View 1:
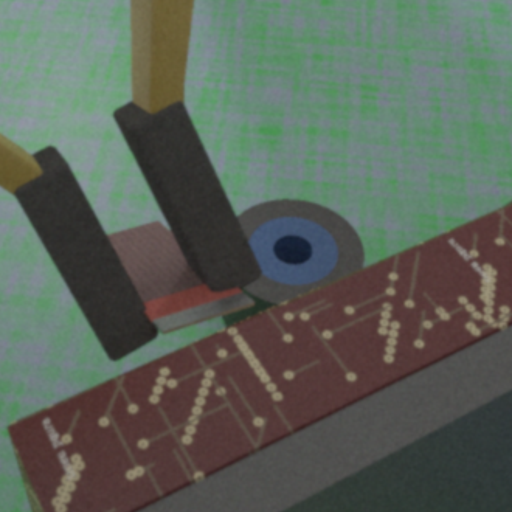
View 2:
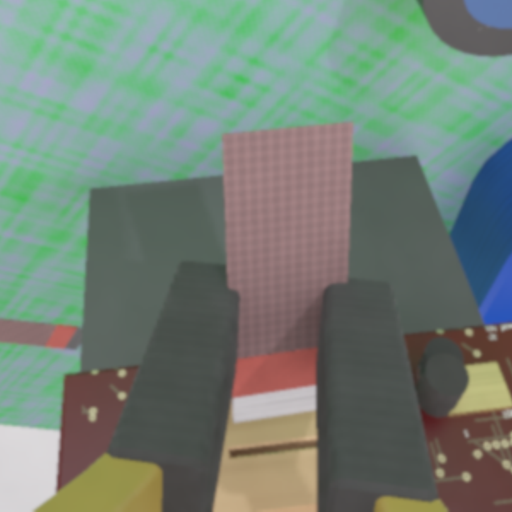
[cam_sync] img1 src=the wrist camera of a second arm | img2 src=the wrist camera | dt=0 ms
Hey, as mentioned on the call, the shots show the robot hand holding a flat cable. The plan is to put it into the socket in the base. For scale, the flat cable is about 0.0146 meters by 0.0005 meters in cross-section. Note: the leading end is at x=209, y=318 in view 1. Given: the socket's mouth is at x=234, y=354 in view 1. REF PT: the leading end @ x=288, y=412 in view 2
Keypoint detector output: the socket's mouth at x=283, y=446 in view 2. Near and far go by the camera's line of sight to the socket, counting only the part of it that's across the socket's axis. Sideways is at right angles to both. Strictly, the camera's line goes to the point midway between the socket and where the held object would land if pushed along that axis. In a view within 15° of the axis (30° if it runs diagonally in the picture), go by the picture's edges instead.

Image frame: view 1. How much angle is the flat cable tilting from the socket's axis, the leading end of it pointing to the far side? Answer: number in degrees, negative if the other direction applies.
-25
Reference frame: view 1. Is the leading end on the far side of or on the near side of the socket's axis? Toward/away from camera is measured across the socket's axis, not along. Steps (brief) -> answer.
View 1: leading end at x=209, y=318, socket at x=234, y=354
View 2: leading end at x=288, y=412, socket at x=283, y=446
Let g be the gap along the axis, d the offset away from view 1's camera, and s the offset to the right in view 1
s ≈ 0.0 mm
In view 1 it looks 6.3 mm out along the axis: 0.88 g - 0.47 d = 6.3
In view 2 it looks 4.0 mm out along the axis: 0.28 g + 0.96 d - 0.07 s = 4.0
Solving: g = 8.1 mm, d = 1.8 mm
So: far side
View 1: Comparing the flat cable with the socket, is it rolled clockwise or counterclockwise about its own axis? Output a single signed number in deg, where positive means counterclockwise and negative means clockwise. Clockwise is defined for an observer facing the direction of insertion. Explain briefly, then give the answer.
Across its leading end, its midline runs from x=163, y=332 to x=253, y=303
Matched to the socket, that would run from x=164, y=336 to x=253, y=300
So it's rolled about 4° counterclockwise
So: 4
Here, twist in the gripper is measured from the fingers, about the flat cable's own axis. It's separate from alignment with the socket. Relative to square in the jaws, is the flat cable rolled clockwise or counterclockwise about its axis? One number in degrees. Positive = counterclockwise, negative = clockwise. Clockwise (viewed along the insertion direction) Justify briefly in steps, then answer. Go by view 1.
Across its leading end, its midline runs from x=163, y=332 to x=253, y=303
Square in the fingers, that would run from x=167, y=344 to x=250, y=291
So it's rolled about 17° counterclockwise
So: 17
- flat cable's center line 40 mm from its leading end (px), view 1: x=121, y=231
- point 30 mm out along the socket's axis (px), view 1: x=139, y=214
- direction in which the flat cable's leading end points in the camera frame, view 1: [0.39, 0.30, -0.87]
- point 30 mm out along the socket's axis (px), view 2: x=293, y=355
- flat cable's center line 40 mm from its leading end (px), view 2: x=288, y=128
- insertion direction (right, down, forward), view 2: [0.03, 0.70, 0.72]
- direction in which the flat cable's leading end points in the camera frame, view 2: [0.03, 0.94, 0.34]
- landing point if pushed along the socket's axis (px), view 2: x=286, y=433
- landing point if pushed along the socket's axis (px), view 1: x=237, y=359
